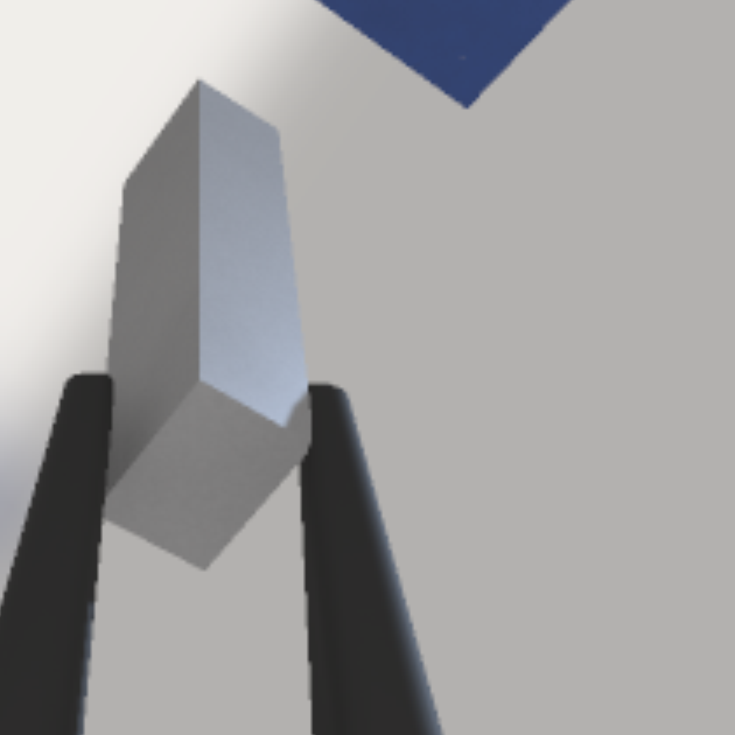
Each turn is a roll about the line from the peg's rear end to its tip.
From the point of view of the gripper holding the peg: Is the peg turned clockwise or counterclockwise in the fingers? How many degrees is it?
clockwise, 31°
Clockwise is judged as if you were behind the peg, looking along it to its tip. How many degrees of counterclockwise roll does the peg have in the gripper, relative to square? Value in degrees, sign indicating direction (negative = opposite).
-31
